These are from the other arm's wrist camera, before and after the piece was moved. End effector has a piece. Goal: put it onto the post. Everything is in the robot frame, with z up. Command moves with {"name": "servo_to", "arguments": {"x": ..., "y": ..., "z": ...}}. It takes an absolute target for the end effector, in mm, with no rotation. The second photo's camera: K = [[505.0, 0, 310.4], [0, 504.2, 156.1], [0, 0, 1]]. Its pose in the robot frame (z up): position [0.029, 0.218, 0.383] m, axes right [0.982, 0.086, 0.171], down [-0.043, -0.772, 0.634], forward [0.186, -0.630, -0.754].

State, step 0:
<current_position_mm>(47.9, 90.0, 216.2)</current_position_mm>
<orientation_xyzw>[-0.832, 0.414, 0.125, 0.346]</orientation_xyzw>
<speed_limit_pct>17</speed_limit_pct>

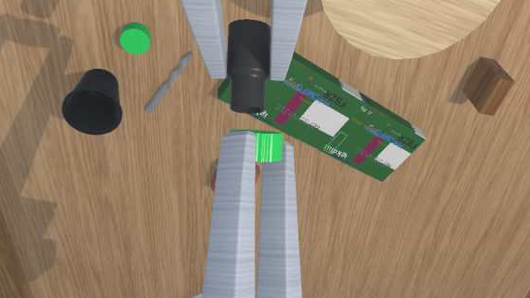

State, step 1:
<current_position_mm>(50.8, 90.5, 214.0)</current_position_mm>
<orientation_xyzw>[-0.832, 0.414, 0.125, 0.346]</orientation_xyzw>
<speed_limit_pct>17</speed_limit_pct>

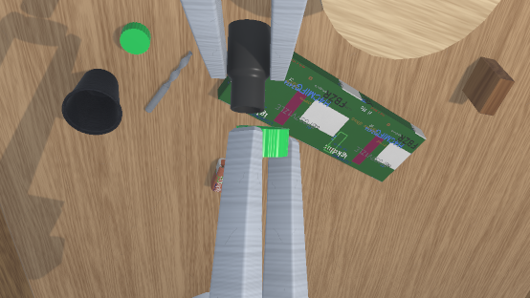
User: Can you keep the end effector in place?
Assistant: {"name": "servo_to", "arguments": {"x": 50.8, "y": 90.5, "z": 214.0}}
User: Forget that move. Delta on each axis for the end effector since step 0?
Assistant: (2.9, 0.5, -2.2)
